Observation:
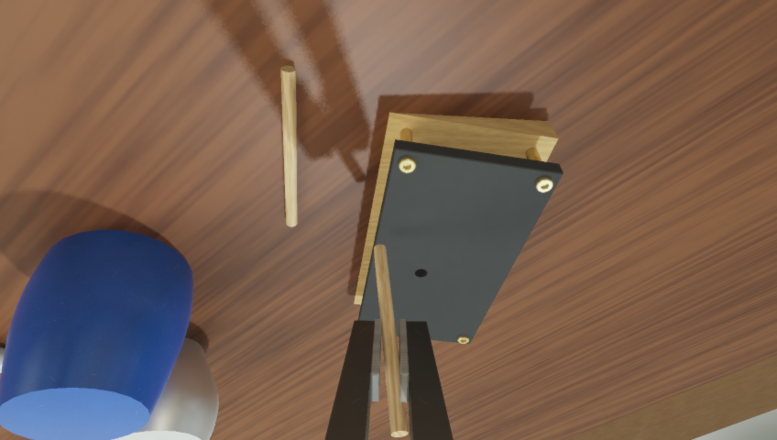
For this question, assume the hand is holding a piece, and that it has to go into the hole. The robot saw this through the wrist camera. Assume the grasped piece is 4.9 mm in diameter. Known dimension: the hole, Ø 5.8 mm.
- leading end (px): (379, 248)
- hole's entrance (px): (421, 273)
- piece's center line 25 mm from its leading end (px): (385, 299)
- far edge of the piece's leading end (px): (379, 252)
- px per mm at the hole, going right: 2.2
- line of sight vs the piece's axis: 48.1°
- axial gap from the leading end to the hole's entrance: 8.6 mm
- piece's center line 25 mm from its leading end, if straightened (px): (377, 298)
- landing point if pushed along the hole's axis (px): (380, 233)
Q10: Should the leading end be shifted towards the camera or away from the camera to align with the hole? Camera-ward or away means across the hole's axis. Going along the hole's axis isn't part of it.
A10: away
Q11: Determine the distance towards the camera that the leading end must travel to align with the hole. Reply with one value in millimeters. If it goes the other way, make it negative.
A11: -26.0
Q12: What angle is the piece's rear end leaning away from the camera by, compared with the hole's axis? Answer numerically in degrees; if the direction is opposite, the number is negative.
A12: 1.4
